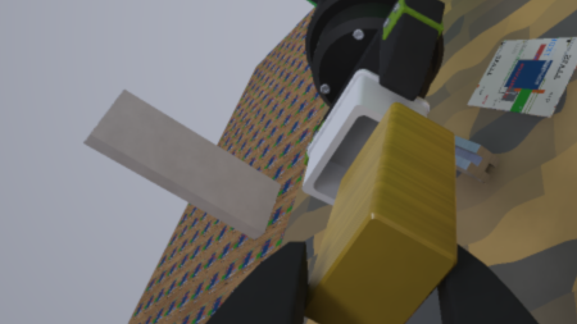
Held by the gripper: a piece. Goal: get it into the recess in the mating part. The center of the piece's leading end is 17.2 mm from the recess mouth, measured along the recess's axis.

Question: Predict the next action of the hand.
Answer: Swing the piece's back end 5° right and 3° farther from the camera, pivoting on its leading end. Move the piece 11 mm left and 17 mm farther from the camera. Then guide it straight in.
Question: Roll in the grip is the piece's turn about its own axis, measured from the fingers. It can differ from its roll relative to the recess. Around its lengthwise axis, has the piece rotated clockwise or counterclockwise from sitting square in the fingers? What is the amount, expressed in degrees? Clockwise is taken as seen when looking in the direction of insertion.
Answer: 29° clockwise
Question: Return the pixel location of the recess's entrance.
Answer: (363, 166)
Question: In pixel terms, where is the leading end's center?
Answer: (396, 158)
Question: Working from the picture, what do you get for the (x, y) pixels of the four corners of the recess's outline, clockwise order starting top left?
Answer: (360, 112), (419, 142), (366, 214), (310, 188)
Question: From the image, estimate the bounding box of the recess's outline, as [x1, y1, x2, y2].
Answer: [310, 112, 419, 214]
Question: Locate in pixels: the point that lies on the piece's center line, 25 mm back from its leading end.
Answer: (387, 209)
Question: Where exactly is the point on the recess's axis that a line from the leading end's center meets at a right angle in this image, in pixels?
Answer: (360, 198)
